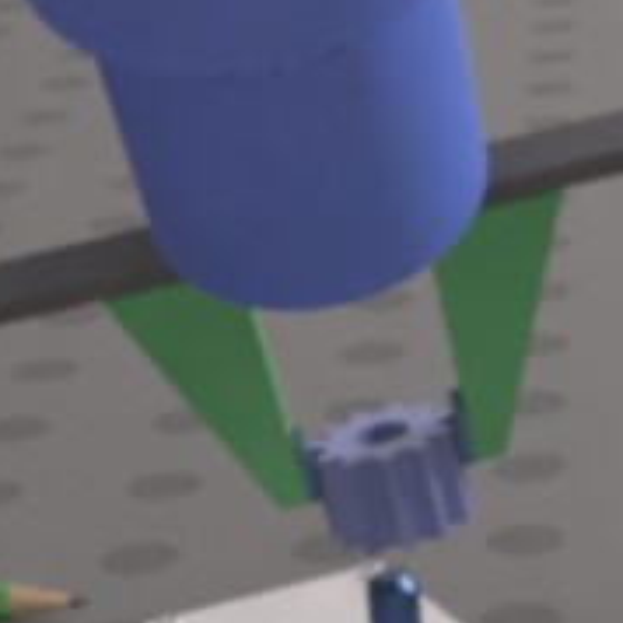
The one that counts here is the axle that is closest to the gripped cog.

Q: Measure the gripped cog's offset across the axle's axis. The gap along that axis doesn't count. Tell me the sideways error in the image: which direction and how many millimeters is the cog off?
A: Right, 3 mm
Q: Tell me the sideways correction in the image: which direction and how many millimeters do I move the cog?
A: Left, 3 mm
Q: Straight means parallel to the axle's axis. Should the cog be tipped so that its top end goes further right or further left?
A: right
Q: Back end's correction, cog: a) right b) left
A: a
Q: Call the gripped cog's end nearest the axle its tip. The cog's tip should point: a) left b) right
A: a
